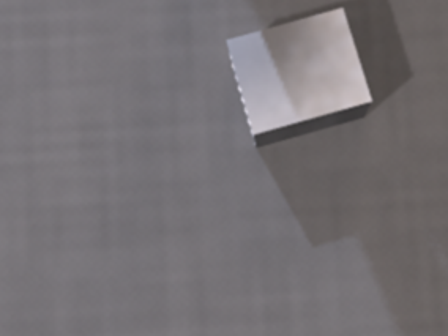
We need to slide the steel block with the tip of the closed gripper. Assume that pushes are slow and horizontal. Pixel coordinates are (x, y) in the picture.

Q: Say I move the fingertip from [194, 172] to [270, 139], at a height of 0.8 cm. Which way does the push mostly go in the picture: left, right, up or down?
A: right

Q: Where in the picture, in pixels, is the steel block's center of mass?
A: [297, 80]

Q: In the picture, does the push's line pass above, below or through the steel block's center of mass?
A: Below it

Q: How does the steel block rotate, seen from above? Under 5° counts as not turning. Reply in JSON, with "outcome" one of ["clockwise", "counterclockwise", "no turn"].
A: {"outcome": "counterclockwise"}
